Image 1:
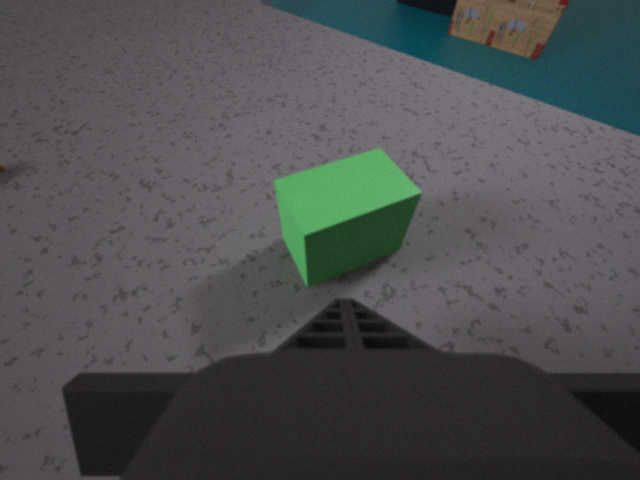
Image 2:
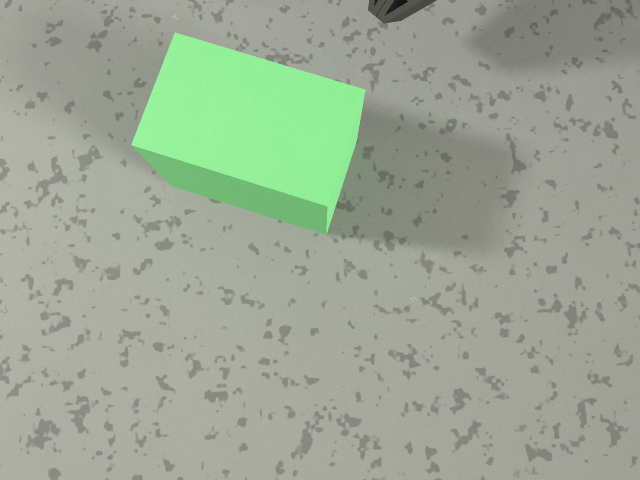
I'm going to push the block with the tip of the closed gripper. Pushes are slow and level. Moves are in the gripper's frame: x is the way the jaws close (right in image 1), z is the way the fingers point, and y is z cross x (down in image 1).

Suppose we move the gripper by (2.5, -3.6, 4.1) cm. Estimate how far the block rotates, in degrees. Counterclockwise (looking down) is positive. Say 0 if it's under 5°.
18

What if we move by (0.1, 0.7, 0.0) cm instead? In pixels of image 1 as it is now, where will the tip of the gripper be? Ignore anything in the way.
(345, 332)

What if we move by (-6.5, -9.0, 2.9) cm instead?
(195, 97)
